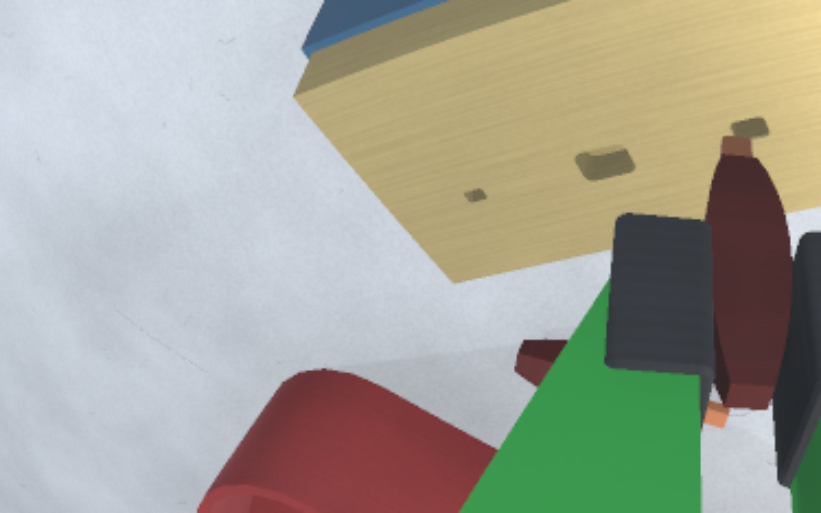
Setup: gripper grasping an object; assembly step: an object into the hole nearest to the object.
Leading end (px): (735, 144)
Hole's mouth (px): (749, 129)
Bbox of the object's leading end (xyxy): [719, 134, 752, 155]
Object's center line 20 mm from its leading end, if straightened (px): (741, 267)
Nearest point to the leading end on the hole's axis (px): (749, 136)
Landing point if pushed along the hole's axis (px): (735, 138)

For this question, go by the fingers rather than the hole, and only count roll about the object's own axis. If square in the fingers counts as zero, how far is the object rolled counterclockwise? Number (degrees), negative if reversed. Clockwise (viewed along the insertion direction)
0.0

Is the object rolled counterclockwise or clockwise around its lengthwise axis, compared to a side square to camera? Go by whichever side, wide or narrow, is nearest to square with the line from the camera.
Clockwise

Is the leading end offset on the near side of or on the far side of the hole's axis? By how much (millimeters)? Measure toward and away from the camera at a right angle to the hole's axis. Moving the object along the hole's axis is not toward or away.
1.5 mm to the far side

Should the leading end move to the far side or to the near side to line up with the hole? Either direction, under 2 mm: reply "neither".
neither

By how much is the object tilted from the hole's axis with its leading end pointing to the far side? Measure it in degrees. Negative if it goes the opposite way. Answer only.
7.3

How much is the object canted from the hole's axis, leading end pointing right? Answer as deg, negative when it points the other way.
-0.4

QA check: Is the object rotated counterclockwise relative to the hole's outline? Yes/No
No

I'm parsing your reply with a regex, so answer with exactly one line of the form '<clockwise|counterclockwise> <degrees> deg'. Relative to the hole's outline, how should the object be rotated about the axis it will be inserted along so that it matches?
counterclockwise 25.2 deg
